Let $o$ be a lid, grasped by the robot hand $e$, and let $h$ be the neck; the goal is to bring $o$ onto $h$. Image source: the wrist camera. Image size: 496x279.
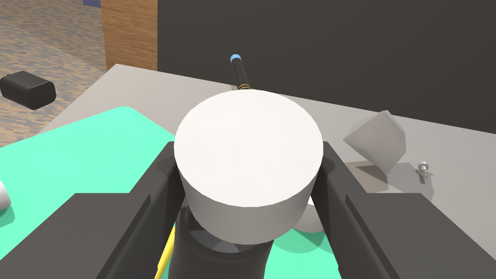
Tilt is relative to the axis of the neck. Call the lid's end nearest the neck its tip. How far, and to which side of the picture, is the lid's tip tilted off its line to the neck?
6° to the right
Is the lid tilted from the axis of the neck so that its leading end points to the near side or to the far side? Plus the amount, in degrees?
far side, 17°
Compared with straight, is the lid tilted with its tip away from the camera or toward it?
It's tilted with its tip away from the camera.
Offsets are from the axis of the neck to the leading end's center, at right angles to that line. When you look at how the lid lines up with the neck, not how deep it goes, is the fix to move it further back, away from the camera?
No
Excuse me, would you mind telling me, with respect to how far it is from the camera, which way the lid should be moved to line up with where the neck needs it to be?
Nearer the camera
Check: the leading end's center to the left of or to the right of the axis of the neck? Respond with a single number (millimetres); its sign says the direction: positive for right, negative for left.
5
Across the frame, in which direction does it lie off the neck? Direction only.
right
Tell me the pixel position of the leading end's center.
(247, 185)
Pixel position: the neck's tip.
(227, 216)
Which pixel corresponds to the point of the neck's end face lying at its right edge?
(275, 226)
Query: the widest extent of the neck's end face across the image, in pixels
98 px
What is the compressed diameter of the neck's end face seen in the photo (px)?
76 px
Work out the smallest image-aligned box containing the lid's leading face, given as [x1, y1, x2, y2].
[187, 138, 308, 244]
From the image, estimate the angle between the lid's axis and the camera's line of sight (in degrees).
31°
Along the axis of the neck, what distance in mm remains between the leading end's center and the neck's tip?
19 mm
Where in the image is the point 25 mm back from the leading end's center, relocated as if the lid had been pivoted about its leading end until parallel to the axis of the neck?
(259, 133)
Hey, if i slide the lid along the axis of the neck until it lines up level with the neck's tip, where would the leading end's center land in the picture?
(240, 217)
